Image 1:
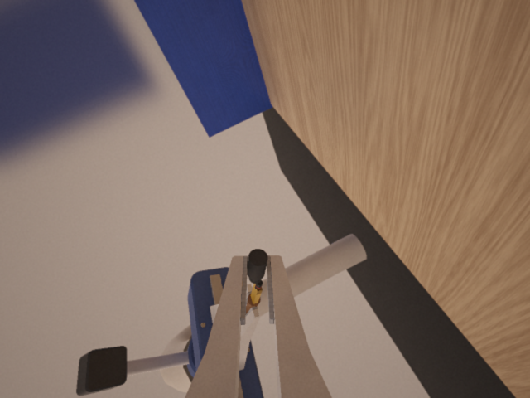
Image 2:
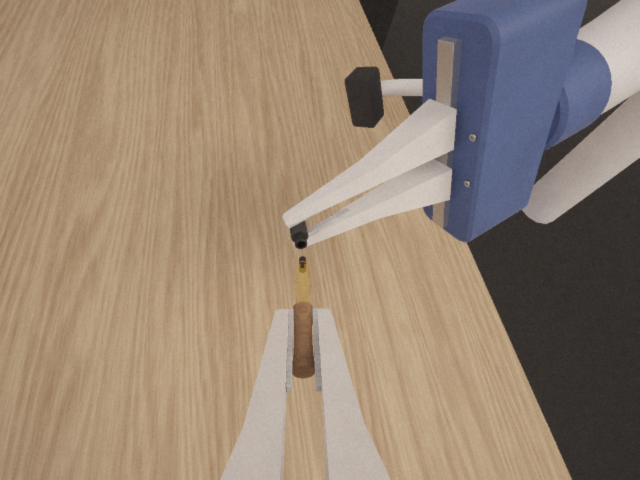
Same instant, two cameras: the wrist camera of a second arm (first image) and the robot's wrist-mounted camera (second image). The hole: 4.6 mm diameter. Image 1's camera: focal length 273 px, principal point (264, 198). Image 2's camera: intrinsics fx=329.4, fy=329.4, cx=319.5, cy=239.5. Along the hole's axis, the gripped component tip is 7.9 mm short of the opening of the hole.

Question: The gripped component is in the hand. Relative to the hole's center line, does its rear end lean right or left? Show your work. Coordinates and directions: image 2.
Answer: Tip at (302, 258)
50 mm back along its center line: (303, 335)
If it were straight, that would be at (316, 334)
The difference has a component of 12.8 px left
At about 2.29 px/mm, that's 12.8 / 2.29 = 5.6 mm
Its rear end leans asin(5.6 / 50) = 6° that way, so its tip points right
Answer: Left

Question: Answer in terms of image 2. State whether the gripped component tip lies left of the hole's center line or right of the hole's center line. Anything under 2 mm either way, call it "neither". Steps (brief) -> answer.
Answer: Tip at (302, 258), hole at (301, 244)
Gap along the axis ≈ 7.9 mm
Pushed straight in, it lands at (300, 249)
Its miss has a component of 1.2 px left
Scale that way ≈ 1.76 px/mm
Offset = 1.2 / 1.76 = 0.7 mm
Answer: neither

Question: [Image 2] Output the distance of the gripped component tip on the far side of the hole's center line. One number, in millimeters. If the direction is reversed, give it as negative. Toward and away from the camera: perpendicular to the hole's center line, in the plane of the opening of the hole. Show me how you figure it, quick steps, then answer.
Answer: Image 2: tip at (302, 258), hole at (301, 244)
Image 1: tip at (259, 282), hole at (255, 278)
Let g be the gap along the axis, d the offset away from image 2's camera, and s the offset to the right in image 2
s ≈ -0.7 mm
In image 2 it looks 7.8 mm out along the axis: 0.64 g + 0.77 d = 7.8
In image 1 it looks 3.2 mm across the axis (right is positive): 0.96 d + 0.28 s = 3.2
Solving: g = 7.9 mm, d = 3.5 mm
Answer: 3.5

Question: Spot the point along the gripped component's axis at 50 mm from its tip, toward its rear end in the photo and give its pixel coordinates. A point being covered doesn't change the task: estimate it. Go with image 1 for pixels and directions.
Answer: (252, 305)

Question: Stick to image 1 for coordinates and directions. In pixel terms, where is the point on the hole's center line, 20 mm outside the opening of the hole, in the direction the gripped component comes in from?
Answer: (252, 292)

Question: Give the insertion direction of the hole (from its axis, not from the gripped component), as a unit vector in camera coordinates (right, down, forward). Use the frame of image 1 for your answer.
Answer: [0.10, -0.67, -0.73]

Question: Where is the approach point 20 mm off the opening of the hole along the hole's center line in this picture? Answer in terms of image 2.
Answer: (305, 269)

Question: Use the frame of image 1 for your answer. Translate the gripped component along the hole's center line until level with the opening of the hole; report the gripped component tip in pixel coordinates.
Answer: (260, 276)
